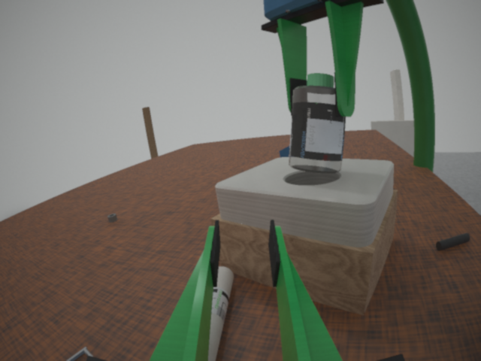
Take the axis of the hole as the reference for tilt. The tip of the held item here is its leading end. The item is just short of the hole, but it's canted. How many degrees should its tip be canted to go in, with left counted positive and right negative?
-10°
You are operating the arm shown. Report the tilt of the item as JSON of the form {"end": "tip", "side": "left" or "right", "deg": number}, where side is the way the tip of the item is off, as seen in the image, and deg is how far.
{"end": "tip", "side": "left", "deg": 10}
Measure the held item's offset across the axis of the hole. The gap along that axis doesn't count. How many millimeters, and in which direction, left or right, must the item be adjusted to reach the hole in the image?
3 mm, left
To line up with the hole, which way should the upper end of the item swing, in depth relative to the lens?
Toward the lens
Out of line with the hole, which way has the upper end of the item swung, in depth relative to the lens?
Away from the lens
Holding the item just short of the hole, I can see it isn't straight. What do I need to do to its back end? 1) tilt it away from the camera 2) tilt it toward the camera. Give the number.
2
